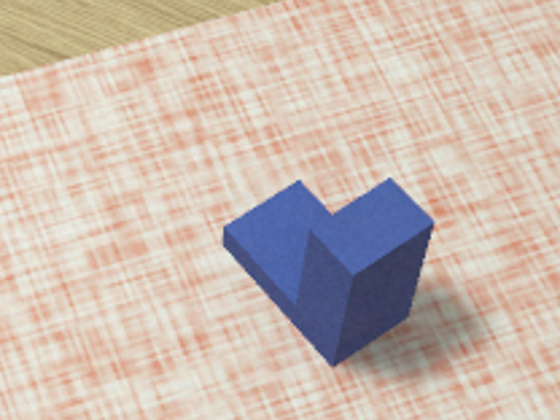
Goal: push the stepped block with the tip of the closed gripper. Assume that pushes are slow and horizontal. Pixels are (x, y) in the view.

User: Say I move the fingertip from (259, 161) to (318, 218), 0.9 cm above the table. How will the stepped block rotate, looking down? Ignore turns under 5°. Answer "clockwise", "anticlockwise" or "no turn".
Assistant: clockwise
